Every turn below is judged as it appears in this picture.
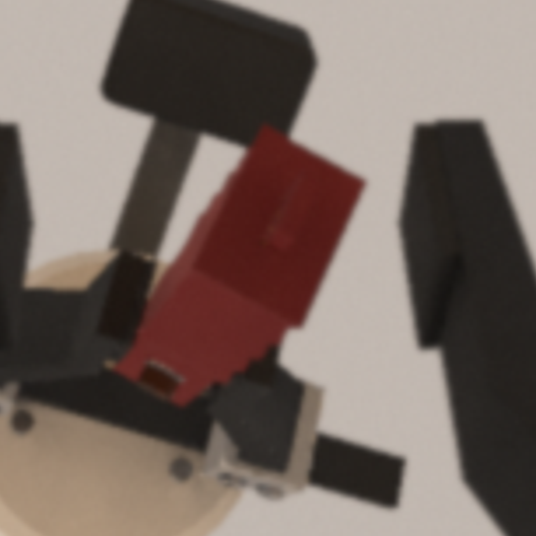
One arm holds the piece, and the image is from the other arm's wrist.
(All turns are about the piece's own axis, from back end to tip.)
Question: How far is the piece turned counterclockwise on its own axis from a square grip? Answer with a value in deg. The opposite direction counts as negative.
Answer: -11

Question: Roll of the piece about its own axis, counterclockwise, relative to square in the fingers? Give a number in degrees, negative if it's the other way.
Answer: -11
